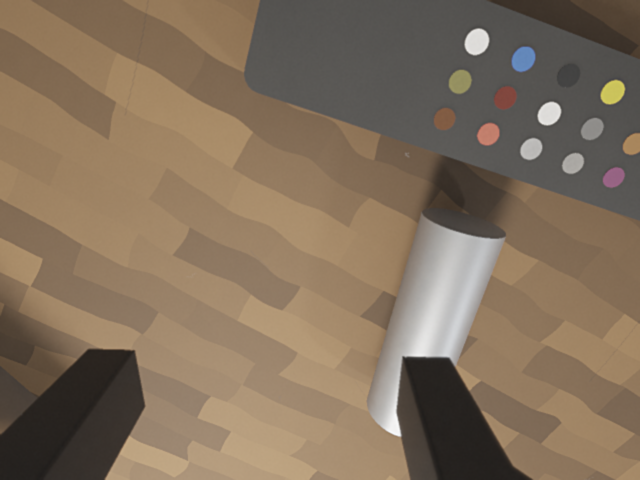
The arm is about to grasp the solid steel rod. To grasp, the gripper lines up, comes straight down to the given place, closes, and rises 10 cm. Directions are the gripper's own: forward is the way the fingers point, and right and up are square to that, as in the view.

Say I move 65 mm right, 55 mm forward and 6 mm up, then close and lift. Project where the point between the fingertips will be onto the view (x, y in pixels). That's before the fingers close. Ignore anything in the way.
(487, 254)

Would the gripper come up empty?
Yes.
